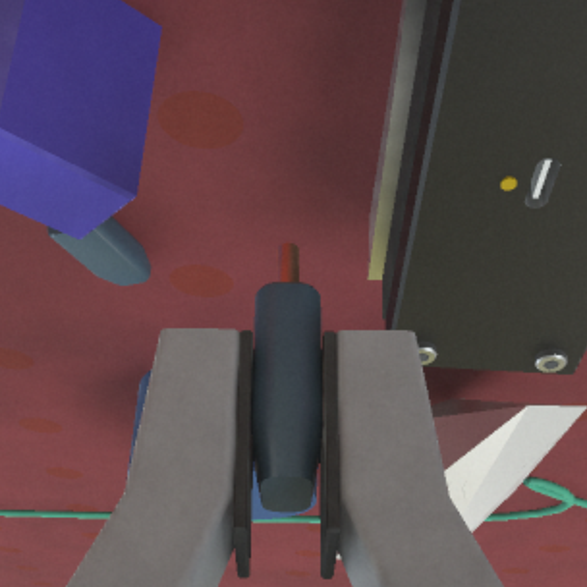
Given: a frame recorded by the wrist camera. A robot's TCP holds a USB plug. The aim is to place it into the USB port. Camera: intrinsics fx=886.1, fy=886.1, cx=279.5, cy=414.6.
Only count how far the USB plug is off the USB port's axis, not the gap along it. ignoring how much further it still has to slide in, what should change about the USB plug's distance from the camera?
make it farther
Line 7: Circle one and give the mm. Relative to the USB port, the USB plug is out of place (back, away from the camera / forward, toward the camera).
Forward, toward the camera, 7.2 mm
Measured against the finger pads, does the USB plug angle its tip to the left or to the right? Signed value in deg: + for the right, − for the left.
0
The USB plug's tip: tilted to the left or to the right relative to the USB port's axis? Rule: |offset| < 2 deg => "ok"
left
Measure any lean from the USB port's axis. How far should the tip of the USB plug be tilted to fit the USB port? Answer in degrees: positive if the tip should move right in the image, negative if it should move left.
+3°
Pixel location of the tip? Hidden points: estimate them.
[287, 264]
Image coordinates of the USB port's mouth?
[542, 184]
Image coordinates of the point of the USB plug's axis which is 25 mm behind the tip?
[286, 453]
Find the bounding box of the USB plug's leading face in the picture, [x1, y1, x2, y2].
[277, 241, 299, 286]
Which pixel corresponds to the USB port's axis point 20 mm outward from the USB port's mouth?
[556, 308]
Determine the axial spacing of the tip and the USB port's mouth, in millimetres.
17.7 mm
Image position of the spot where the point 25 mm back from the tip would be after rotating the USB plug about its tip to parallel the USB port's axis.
[272, 452]
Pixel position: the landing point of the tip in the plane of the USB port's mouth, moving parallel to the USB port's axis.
[296, 157]
